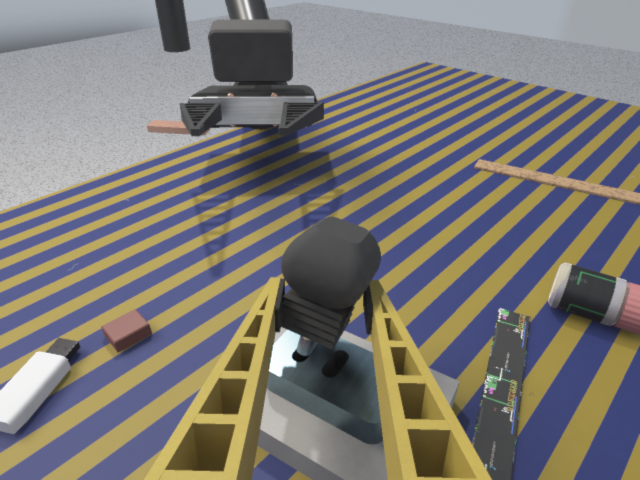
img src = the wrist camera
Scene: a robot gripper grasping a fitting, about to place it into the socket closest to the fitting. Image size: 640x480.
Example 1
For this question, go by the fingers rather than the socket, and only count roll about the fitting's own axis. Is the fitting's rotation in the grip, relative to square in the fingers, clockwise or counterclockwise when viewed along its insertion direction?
Clockwise
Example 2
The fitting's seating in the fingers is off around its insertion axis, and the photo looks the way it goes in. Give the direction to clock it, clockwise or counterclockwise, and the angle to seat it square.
counterclockwise, 18°
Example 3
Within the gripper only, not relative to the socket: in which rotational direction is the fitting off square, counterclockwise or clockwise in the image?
Clockwise
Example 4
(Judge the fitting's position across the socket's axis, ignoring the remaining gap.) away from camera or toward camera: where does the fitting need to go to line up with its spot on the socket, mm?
away from camera, 2 mm
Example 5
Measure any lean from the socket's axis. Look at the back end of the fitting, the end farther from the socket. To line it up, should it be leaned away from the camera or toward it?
Toward it
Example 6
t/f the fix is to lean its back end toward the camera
true
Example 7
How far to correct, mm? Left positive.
1 mm
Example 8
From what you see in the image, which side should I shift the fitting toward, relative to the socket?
The left
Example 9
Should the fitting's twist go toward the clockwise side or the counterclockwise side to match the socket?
clockwise
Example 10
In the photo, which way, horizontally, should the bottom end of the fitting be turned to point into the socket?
Right
